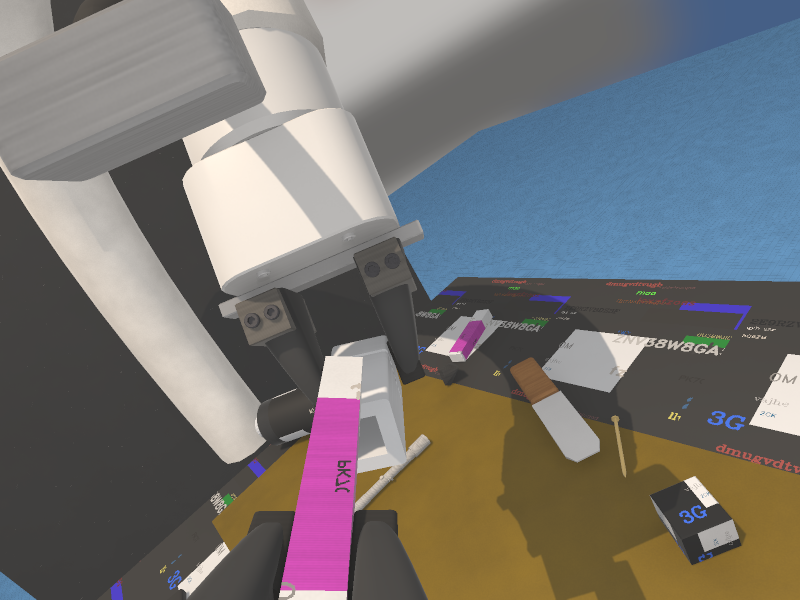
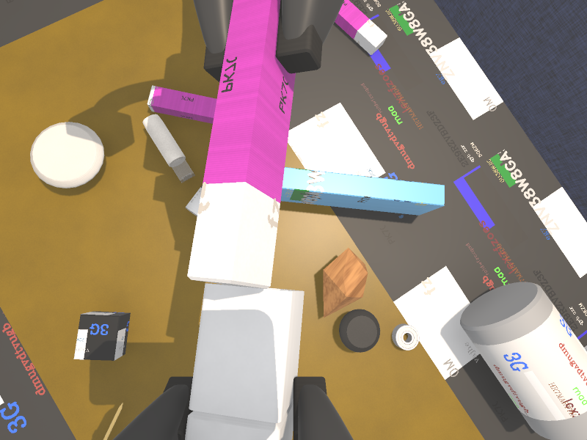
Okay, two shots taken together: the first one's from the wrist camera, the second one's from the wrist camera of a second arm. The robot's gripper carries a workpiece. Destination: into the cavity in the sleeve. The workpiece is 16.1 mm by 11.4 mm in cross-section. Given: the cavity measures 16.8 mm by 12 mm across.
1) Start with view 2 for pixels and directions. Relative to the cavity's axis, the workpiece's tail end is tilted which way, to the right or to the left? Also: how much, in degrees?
Right, 1°
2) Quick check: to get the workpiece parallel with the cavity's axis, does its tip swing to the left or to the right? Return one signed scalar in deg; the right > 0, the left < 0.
1
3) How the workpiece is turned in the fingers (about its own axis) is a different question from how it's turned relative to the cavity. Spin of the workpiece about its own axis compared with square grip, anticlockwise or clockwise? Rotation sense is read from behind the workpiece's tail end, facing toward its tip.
Clockwise
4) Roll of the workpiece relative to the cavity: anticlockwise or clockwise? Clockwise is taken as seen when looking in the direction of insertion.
Clockwise
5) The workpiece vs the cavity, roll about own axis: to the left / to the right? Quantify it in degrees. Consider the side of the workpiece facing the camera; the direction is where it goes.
Left, 17°
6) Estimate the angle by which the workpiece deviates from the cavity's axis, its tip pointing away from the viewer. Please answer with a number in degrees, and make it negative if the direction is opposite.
-2
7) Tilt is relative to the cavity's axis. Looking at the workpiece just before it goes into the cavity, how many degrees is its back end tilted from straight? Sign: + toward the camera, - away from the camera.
-2°
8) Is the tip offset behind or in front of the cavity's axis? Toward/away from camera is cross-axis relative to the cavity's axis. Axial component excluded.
In front
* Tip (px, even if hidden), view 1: (344, 376)
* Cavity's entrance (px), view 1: (364, 438)
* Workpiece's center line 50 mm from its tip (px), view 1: (328, 507)
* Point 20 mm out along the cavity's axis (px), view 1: (362, 483)
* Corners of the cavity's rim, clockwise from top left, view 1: (340, 423), (375, 415), (387, 453), (354, 460)
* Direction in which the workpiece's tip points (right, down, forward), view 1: [-0.03, -0.45, 0.89]
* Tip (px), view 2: (230, 284)
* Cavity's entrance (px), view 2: (259, 287)
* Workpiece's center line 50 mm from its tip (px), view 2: (259, 85)
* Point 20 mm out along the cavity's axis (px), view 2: (266, 221)
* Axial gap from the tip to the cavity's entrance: 0.4 mm
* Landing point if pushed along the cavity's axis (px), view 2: (230, 286)
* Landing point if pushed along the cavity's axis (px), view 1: (344, 376)
